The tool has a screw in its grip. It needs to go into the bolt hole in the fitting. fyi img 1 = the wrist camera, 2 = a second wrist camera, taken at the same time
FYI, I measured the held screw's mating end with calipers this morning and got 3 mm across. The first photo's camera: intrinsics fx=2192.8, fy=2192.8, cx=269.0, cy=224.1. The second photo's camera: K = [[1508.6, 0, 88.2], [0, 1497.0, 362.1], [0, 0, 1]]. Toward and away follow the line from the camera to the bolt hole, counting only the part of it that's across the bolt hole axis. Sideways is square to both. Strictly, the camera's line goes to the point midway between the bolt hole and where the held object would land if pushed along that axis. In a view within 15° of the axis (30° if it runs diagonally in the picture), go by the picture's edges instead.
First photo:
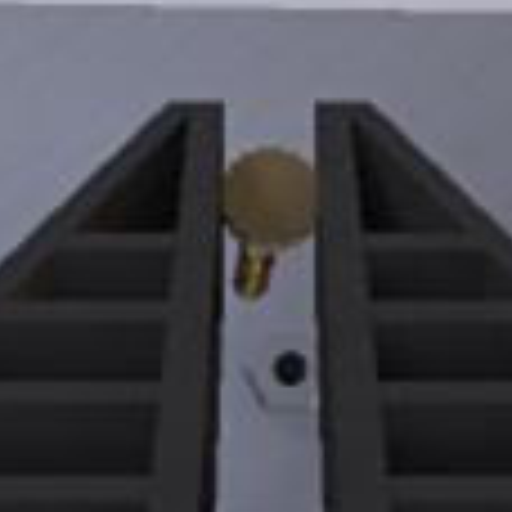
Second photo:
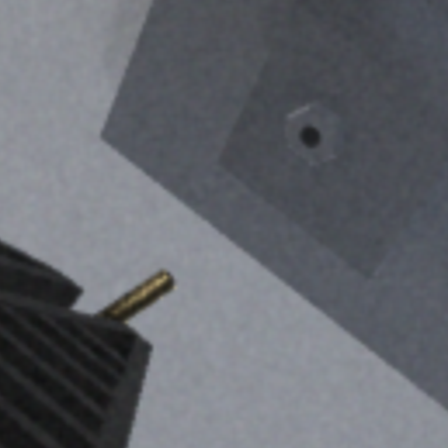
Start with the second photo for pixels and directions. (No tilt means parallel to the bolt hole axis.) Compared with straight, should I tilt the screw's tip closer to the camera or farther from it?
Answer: Farther from the camera.
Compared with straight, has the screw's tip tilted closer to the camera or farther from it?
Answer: Closer to the camera.
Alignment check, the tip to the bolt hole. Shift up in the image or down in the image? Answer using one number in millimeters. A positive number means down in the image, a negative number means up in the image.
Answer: -3.3
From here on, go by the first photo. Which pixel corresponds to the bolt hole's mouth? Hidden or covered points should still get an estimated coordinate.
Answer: (290, 368)
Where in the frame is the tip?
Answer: (250, 283)
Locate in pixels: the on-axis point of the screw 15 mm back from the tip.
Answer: (264, 226)
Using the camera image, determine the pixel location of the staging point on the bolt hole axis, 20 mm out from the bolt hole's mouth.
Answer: (292, 329)
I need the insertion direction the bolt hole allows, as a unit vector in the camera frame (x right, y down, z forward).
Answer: [0.00, 0.23, 0.97]
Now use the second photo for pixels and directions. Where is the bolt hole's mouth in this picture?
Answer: (310, 136)
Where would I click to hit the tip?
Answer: (167, 279)
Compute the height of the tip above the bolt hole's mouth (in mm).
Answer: 38.1
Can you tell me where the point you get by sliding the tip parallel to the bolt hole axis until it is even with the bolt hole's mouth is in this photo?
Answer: (329, 152)
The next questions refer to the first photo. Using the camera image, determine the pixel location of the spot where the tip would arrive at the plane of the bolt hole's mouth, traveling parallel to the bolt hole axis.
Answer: (253, 366)
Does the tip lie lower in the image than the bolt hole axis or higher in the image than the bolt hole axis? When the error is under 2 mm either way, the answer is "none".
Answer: none
